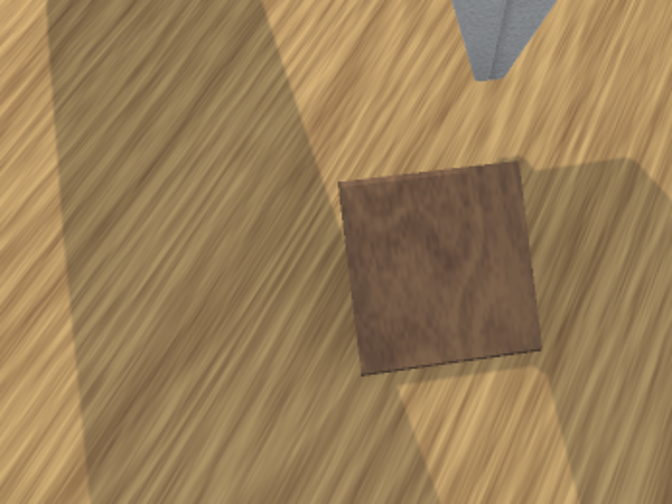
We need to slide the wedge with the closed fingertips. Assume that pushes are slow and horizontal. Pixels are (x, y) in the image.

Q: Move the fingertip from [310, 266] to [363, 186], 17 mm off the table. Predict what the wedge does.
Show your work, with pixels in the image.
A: In the image, it goes mostly up.
The center of mass is at [436, 251]. Projected to the push's height, it's at [437, 242].
The push's line passes left of the center of mass.
Pushing up, left of the center of mass, turns it clockwise.
Answer: It slides, and turns clockwise by about 25° (seen from above).
